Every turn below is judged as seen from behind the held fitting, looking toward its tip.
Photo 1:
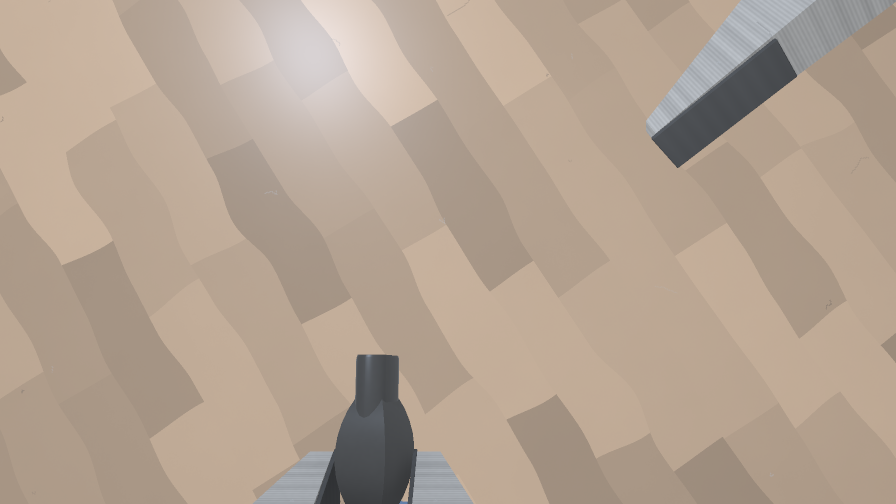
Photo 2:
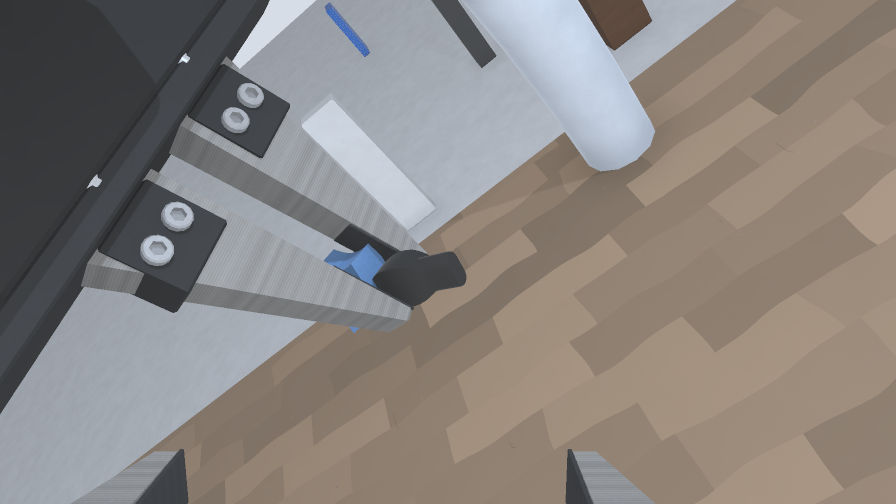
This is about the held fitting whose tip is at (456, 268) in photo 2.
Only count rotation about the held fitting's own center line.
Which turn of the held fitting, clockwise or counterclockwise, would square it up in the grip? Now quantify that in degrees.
18.2° clockwise
